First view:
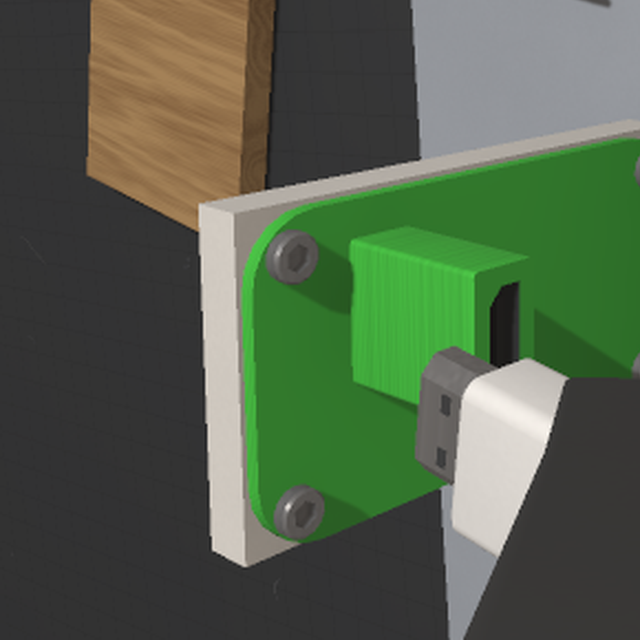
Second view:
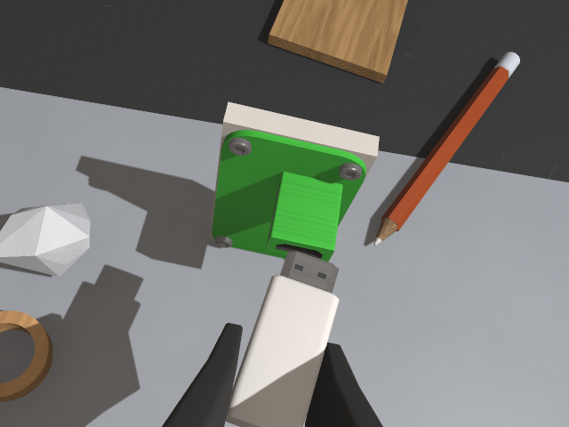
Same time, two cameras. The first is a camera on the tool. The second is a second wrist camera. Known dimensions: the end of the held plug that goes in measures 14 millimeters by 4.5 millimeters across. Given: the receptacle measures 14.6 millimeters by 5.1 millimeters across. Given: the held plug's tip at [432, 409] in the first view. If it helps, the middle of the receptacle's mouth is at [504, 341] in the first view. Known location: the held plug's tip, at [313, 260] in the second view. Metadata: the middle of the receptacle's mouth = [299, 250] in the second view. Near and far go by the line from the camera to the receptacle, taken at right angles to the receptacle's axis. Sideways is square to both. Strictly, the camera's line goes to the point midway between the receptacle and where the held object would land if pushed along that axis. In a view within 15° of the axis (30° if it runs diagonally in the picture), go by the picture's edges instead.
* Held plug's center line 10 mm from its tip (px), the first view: [497, 446]
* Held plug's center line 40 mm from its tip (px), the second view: [265, 412]
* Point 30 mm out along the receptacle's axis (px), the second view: [284, 346]
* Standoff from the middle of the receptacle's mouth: 12.6 mm
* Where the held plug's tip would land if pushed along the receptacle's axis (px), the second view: [319, 217]
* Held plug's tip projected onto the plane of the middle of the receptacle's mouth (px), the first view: [355, 382]

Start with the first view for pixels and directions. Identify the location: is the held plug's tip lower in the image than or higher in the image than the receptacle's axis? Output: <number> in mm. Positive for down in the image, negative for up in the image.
9.9

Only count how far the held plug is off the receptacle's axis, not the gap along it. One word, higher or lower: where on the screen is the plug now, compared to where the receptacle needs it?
lower

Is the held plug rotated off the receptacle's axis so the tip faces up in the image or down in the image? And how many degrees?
Up, 7°

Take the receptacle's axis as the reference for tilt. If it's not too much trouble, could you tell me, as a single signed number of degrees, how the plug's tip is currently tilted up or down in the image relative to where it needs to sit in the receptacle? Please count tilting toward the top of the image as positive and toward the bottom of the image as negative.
+7°

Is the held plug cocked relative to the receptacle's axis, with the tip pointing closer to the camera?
Yes

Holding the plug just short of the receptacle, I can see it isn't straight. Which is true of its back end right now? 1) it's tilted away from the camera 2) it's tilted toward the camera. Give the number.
1

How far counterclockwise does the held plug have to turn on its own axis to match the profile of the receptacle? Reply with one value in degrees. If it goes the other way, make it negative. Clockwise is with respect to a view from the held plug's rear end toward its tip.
-1

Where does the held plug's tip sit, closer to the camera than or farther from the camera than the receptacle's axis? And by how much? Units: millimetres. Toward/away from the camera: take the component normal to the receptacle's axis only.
Closer, 21.1 mm

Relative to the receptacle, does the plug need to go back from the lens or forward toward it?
Back from the lens, 21.1 mm.

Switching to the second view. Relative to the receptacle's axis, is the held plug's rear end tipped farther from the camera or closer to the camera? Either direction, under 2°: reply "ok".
ok
